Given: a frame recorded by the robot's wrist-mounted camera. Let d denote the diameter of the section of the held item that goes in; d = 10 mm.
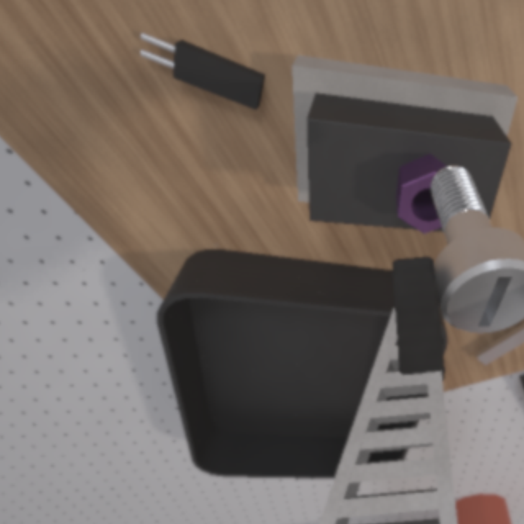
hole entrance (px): (429, 205)
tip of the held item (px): (451, 184)
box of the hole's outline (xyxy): [411, 187, 448, 221]
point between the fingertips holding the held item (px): (484, 262)
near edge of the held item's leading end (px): (446, 166)
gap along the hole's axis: 21.7 mm
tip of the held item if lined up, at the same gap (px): (438, 244)
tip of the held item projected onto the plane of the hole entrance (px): (439, 149)
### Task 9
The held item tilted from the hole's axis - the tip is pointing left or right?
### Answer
left
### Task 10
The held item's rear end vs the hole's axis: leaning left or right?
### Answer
right
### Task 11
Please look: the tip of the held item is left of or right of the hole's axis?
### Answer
right
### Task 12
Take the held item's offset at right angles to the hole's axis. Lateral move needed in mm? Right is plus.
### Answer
-6.9 mm
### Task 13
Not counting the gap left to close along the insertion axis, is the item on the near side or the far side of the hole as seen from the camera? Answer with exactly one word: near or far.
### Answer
near
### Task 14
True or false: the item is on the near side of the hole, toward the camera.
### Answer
True
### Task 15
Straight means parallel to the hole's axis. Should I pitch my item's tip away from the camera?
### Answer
Yes.
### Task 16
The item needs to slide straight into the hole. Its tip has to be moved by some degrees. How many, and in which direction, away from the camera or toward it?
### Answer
7.7 degrees, away from the camera.
